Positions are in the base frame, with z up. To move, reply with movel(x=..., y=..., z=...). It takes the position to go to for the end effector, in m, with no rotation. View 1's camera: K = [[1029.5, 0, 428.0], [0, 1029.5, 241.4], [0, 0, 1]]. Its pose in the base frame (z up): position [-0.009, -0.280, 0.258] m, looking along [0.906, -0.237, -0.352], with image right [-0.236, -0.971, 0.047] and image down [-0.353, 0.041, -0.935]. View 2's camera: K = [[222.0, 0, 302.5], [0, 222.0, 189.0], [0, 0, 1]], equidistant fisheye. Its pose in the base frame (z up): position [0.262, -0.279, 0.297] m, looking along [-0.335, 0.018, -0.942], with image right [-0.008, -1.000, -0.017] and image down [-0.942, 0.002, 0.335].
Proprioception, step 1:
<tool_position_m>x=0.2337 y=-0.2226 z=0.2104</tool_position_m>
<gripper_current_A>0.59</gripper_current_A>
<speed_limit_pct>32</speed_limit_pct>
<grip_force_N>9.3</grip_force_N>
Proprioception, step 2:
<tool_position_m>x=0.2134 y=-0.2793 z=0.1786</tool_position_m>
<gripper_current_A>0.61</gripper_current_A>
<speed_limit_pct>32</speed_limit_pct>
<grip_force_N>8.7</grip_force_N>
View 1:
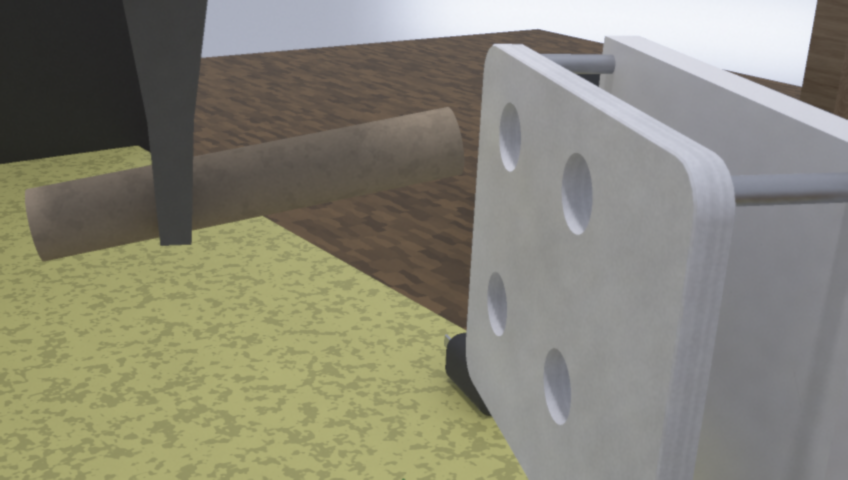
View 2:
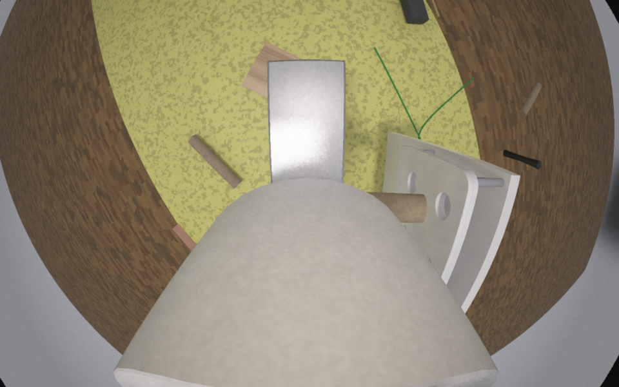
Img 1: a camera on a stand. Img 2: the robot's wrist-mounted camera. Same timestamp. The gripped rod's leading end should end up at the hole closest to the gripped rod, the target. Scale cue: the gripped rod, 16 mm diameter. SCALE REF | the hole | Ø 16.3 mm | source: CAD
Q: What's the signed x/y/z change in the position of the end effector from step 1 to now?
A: x=-0.0203 y=-0.0567 z=-0.0318
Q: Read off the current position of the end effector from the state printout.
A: x=0.2134 y=-0.2793 z=0.1786
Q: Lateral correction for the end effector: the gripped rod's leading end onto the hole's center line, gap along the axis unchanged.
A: movel(x=0.2146, y=-0.2793, z=0.1790)
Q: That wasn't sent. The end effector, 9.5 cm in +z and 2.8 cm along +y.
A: movel(x=0.2134, y=-0.2513, z=0.2736)
